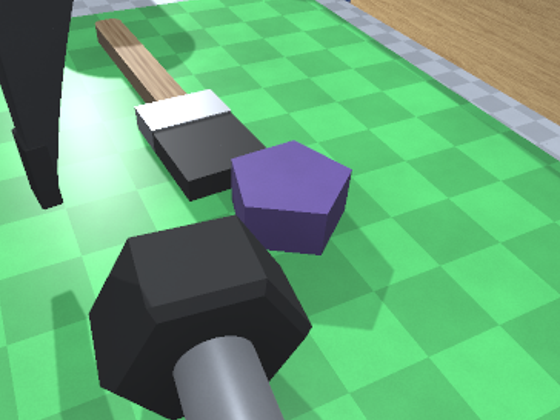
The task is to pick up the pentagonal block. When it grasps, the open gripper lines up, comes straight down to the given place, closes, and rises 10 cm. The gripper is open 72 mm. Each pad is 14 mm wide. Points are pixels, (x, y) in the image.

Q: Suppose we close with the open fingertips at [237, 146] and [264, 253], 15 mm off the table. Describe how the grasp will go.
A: It's held firmly, and lifts cleanly.
